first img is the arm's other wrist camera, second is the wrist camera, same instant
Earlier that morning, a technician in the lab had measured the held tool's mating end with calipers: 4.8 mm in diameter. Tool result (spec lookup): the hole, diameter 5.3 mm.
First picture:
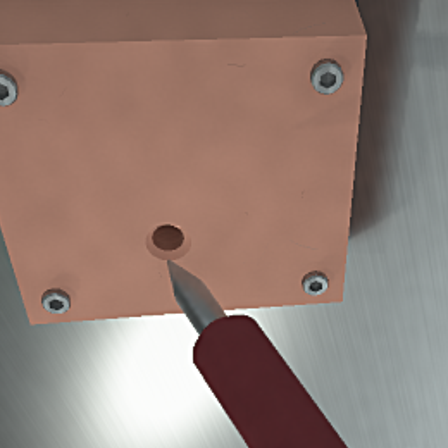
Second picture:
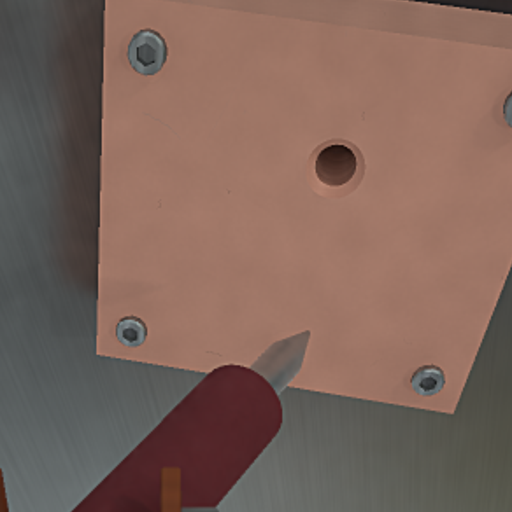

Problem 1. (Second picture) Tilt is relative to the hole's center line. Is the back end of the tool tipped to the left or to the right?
left

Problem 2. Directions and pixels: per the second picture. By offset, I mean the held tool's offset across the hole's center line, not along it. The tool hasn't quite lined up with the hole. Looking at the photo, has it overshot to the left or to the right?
It has overshot to the left.

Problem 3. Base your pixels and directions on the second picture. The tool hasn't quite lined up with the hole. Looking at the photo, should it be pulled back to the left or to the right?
It should be pulled back to the right.

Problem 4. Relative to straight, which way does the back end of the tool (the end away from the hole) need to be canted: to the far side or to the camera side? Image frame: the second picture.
Far side

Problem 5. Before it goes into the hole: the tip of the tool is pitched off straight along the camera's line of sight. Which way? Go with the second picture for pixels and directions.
Away from the lens

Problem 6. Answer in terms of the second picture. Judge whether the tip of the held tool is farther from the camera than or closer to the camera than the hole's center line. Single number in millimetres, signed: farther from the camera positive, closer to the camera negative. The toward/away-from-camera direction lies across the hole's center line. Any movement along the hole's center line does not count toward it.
+12.2
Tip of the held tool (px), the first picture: (168, 261)
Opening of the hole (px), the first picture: (168, 242)
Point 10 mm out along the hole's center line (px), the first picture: (173, 284)
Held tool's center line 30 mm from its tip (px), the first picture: (267, 403)
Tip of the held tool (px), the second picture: (307, 333)
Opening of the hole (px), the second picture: (335, 169)
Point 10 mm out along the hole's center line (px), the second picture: (331, 204)
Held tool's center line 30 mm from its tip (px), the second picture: (190, 461)
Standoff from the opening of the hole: 19.0 mm
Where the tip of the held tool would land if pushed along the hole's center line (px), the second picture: (317, 259)
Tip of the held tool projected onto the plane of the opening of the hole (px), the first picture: (159, 178)
